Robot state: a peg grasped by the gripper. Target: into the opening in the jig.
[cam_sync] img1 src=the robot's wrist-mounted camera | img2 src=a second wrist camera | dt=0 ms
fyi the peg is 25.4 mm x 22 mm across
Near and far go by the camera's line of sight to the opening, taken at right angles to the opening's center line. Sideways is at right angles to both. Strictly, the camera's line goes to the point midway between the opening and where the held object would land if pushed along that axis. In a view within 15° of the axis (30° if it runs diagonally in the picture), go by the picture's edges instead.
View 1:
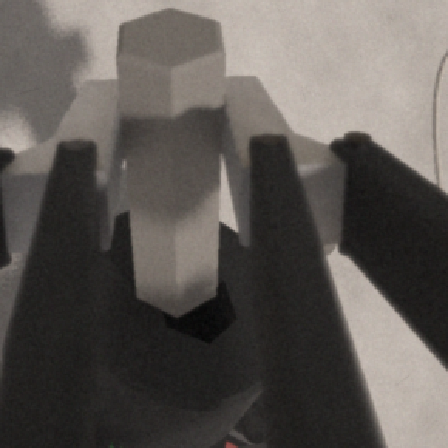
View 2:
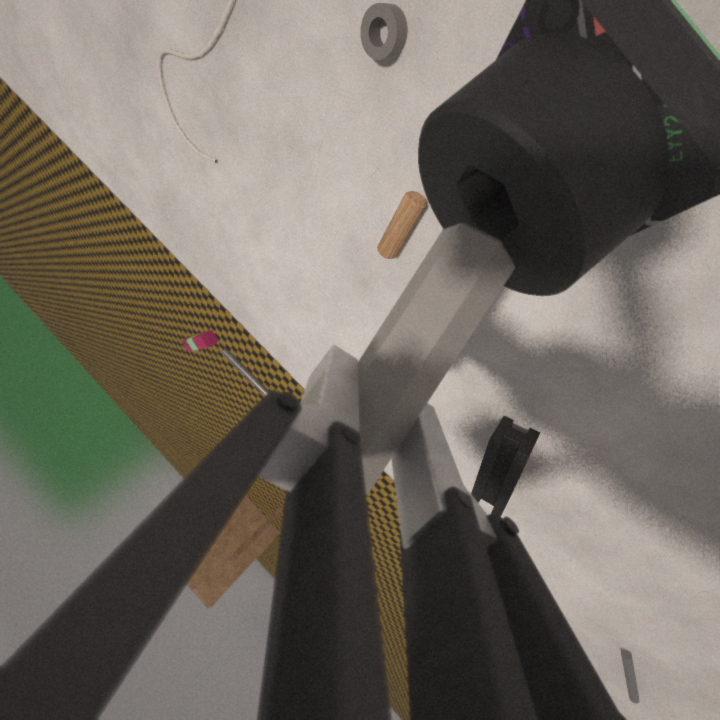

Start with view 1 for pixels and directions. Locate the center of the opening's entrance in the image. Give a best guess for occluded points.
x=196, y=301
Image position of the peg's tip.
x=176, y=279
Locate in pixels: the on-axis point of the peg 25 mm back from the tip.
x=174, y=222
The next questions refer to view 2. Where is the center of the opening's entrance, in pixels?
x=486, y=204
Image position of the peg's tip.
x=480, y=244
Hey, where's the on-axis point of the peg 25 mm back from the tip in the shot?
x=436, y=313
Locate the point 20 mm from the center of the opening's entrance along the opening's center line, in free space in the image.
x=436, y=245
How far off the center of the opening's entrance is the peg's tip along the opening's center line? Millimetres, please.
8 mm
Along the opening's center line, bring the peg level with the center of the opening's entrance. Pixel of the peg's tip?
x=499, y=228
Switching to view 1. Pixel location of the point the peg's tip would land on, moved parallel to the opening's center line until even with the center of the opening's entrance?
x=168, y=294
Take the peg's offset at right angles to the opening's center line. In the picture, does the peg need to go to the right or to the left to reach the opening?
It needs to go to the right.
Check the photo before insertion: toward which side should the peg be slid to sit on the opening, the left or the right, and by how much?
The right, 8 mm
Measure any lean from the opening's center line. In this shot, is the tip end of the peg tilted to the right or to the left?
It's tilted to the right.
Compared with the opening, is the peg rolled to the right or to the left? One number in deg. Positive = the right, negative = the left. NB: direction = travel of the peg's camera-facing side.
-14
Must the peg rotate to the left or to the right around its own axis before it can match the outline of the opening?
right
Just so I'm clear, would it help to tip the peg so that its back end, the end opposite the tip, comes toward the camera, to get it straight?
No
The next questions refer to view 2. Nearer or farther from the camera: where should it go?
nearer
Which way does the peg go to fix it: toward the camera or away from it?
Toward the camera, 3 mm.
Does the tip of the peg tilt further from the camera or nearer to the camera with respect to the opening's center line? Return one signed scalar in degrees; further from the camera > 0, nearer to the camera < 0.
-4
